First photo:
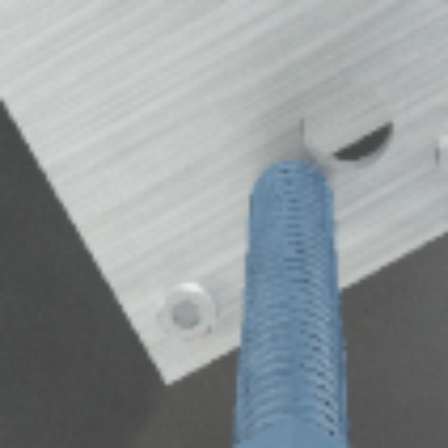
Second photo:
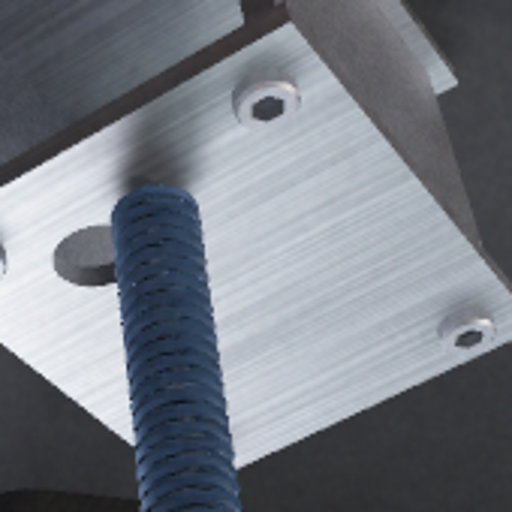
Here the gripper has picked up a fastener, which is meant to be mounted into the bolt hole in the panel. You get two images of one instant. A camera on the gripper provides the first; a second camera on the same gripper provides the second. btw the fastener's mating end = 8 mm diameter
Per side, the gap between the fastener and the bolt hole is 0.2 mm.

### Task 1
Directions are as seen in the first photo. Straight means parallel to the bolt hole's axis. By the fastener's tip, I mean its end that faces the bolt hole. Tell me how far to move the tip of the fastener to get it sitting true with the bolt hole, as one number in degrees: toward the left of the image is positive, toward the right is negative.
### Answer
-3°

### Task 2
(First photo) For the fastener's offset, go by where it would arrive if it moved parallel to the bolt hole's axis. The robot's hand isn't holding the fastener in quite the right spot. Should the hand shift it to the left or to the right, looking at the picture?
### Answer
It should shift it to the right.

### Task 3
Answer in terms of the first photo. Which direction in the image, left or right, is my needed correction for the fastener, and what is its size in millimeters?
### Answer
Right, 5 mm

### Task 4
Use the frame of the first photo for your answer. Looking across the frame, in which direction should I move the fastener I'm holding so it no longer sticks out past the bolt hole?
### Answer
To the right.

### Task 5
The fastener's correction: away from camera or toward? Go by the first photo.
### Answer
Toward the camera.
